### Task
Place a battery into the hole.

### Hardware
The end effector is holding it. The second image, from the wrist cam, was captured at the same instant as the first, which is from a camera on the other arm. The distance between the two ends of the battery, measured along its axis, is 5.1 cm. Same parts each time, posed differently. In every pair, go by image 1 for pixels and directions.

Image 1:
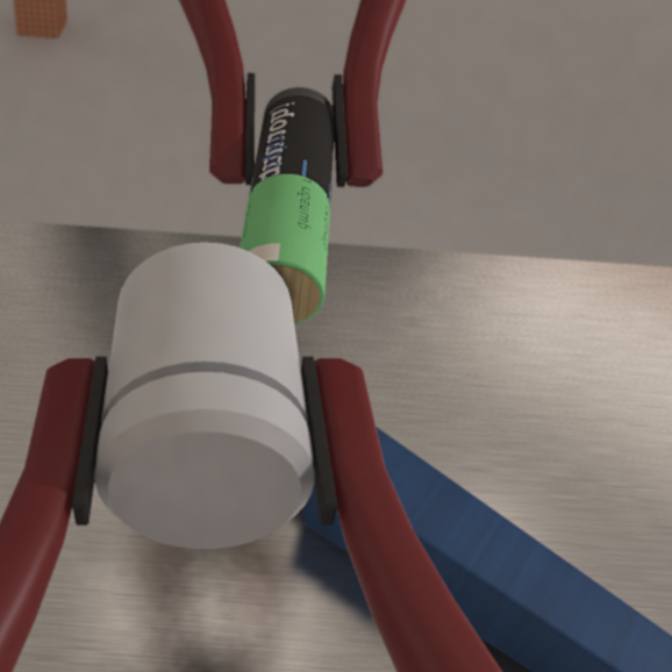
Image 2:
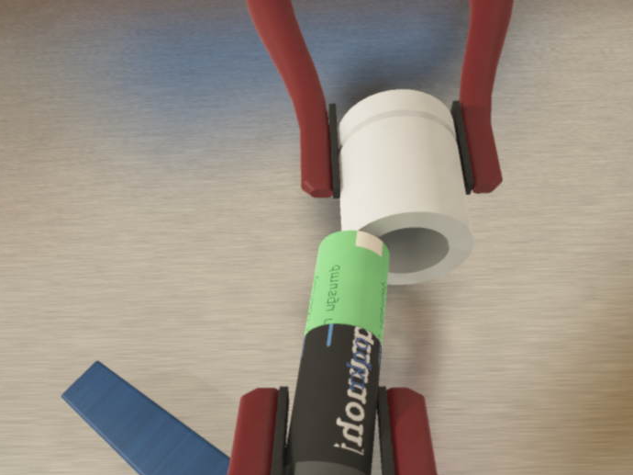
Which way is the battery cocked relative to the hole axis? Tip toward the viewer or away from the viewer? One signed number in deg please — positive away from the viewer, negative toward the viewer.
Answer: 6
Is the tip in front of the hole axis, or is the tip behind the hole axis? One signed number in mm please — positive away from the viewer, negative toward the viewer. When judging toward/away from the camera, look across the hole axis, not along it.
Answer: -1.4
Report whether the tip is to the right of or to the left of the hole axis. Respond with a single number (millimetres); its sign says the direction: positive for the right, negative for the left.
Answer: 11.4
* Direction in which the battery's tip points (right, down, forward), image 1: [-0.15, 0.70, -0.70]
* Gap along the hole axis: 1.4 mm

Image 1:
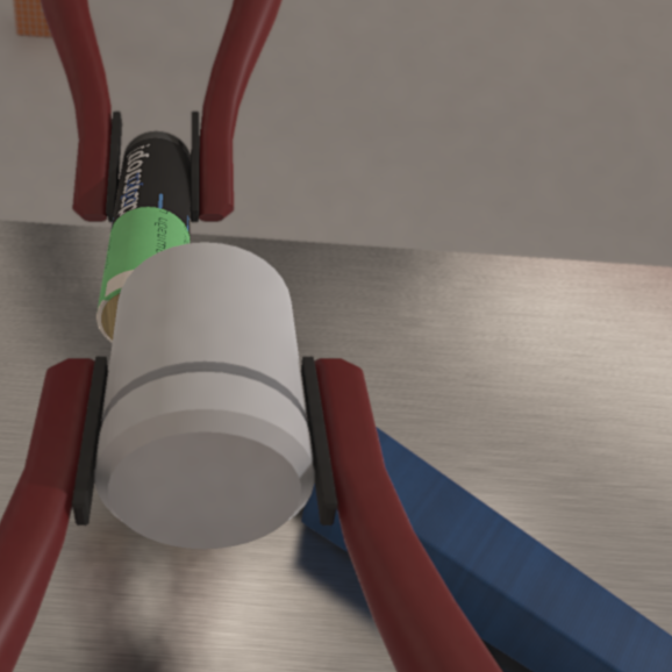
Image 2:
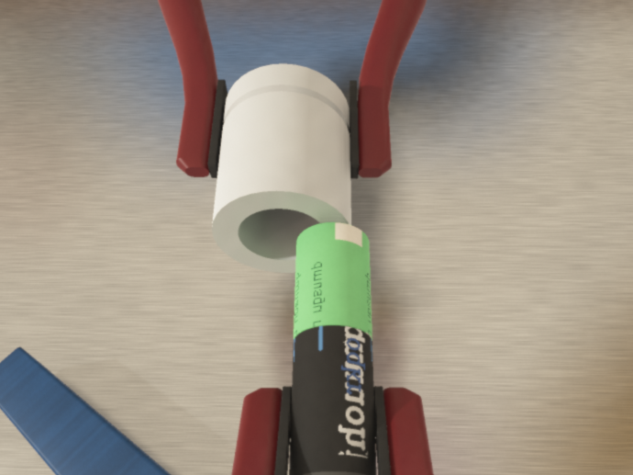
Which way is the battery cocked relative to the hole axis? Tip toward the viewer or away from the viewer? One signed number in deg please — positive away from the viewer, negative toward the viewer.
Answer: 0
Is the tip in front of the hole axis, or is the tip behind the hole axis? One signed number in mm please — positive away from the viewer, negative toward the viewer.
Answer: 2.6
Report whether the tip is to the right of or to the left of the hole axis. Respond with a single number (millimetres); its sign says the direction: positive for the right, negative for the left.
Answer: -9.7
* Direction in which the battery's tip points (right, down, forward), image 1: [0.00, 0.62, -0.78]
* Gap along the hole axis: 0.1 mm

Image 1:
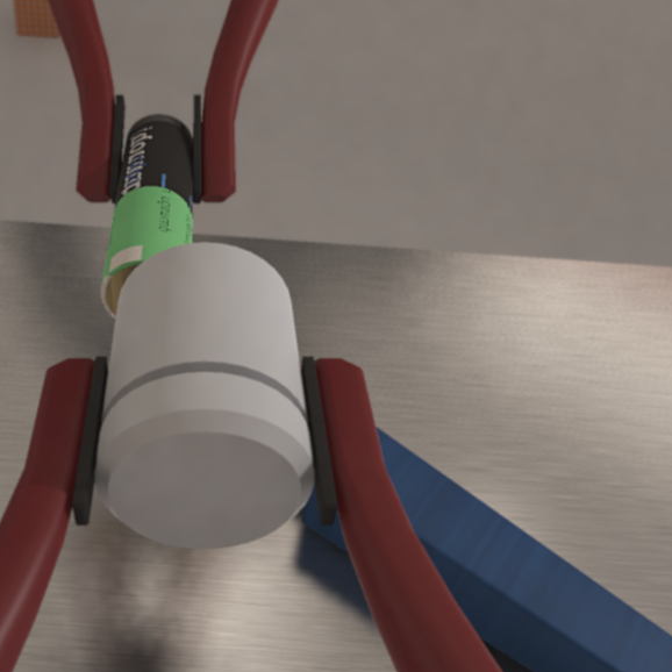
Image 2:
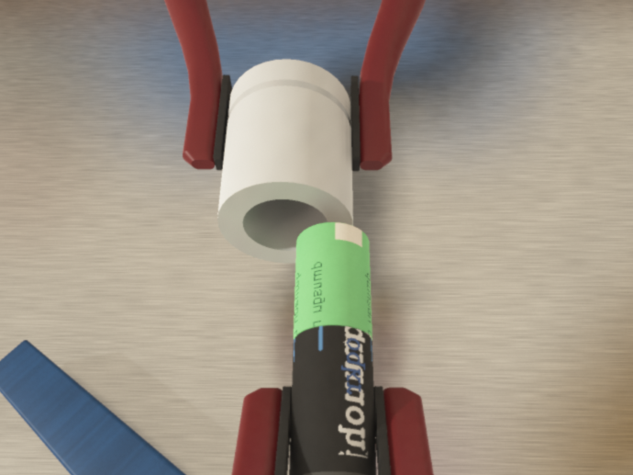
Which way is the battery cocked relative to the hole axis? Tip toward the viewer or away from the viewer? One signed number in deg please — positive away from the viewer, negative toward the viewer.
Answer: 0
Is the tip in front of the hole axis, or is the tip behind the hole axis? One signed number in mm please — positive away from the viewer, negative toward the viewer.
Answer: 0.6
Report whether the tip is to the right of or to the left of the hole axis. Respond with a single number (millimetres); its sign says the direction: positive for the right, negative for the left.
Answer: -9.4
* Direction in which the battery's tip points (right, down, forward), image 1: [0.00, 0.62, -0.78]
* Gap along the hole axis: 3.8 mm

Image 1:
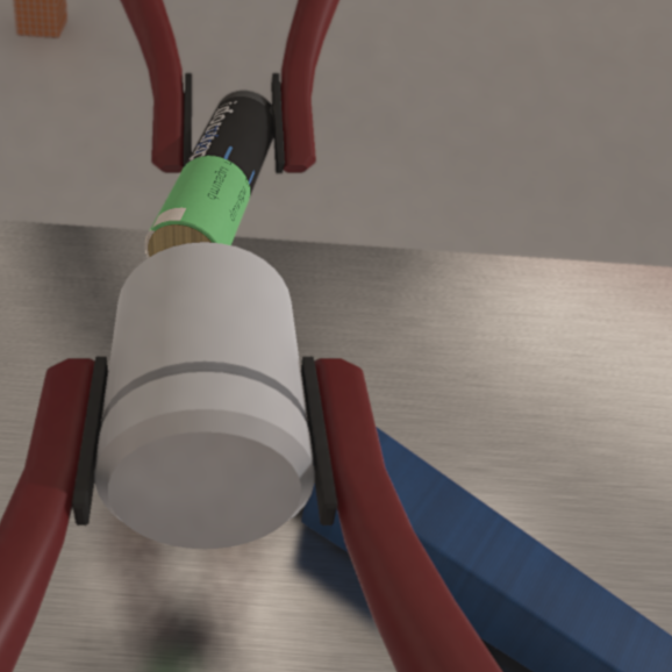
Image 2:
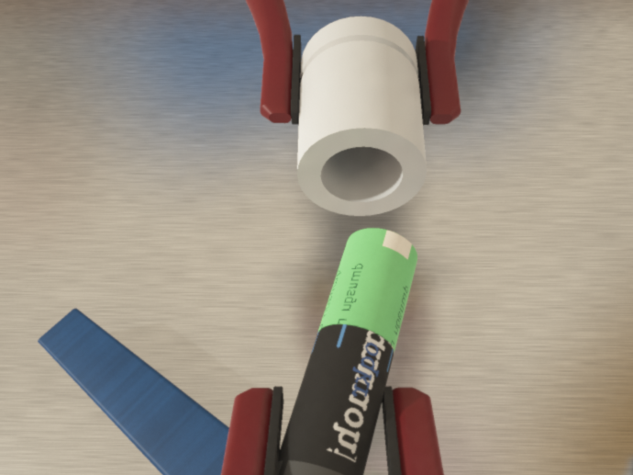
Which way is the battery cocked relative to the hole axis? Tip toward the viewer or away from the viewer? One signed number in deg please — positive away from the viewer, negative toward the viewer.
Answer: 2
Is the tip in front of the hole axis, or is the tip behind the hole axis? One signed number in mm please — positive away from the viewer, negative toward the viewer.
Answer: 1.9
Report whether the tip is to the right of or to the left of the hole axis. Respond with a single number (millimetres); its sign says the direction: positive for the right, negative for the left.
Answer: -3.8
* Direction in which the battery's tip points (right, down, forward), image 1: [-0.26, 0.63, -0.73]
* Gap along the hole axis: 17.2 mm

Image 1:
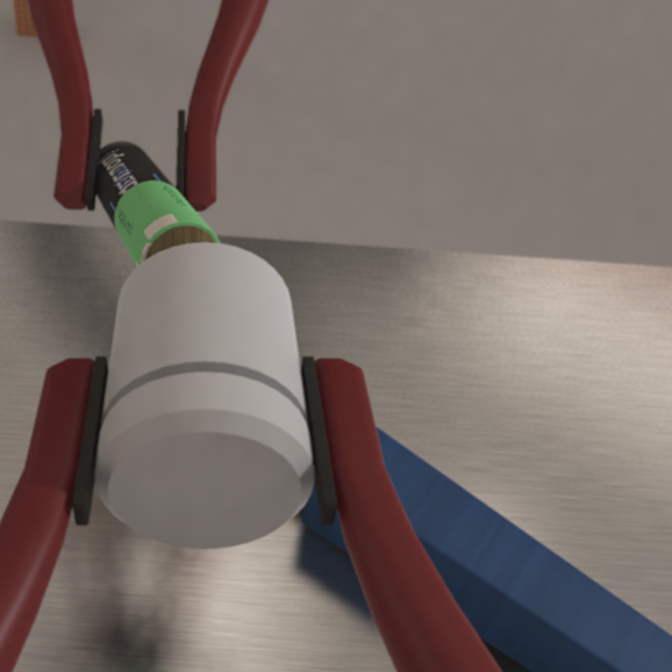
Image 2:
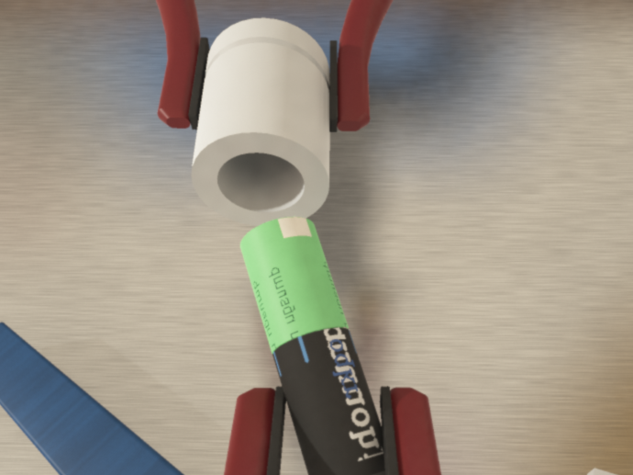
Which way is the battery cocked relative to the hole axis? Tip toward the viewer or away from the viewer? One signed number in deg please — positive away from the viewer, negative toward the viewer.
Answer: -13
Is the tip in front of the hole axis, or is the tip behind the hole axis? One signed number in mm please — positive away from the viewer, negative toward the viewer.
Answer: -0.3
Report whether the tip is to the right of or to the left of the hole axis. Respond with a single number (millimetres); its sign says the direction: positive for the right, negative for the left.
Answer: -3.7
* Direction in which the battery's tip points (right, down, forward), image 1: [0.30, 0.42, -0.85]
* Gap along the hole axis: 12.5 mm

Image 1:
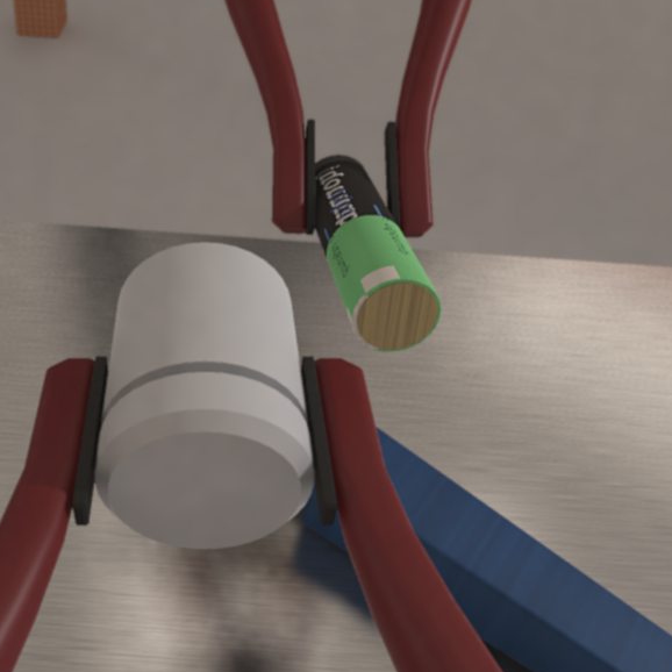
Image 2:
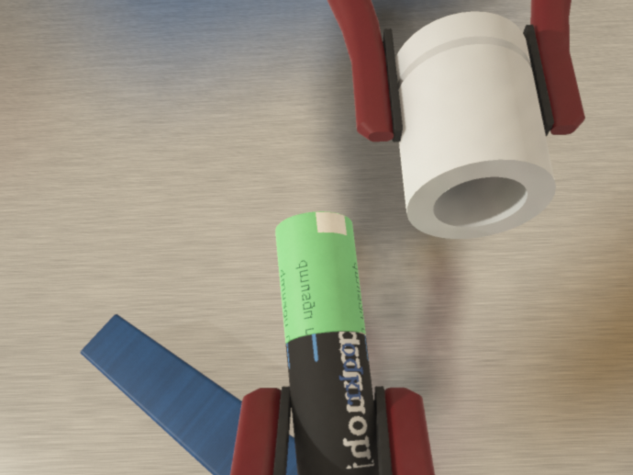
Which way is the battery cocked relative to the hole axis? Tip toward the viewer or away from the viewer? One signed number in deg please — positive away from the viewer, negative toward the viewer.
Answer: -6
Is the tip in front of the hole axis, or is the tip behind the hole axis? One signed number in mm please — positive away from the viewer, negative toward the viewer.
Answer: 8.4
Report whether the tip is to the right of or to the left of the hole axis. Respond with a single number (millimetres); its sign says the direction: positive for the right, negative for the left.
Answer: 29.6
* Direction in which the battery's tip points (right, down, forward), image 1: [0.05, 0.52, -0.85]
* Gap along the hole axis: 1.8 mm
